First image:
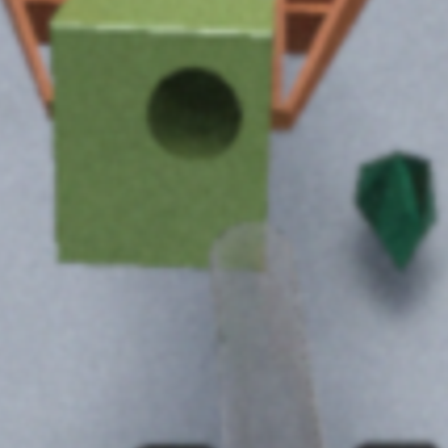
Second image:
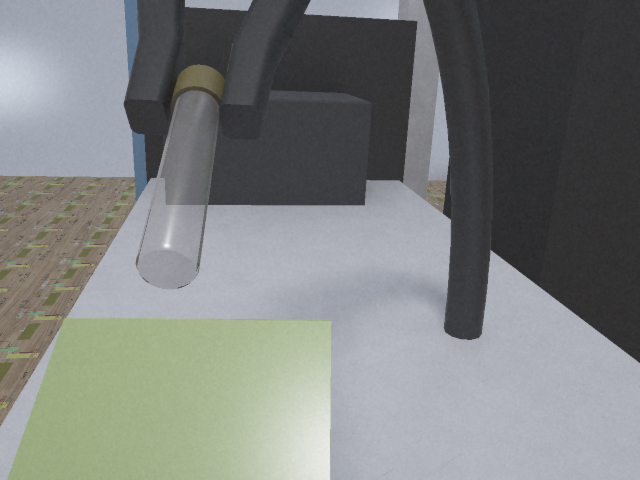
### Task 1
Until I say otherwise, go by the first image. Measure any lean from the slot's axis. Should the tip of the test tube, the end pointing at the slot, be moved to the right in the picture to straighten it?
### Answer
Yes

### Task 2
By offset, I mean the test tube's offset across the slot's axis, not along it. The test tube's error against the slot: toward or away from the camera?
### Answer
Away

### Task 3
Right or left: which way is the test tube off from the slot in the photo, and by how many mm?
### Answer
Right, 10.5 mm

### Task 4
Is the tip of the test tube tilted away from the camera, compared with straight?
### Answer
No

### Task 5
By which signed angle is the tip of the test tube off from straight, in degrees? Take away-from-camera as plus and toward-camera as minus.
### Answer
-8°

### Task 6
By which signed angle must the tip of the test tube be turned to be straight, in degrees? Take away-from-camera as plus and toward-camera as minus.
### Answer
+8°
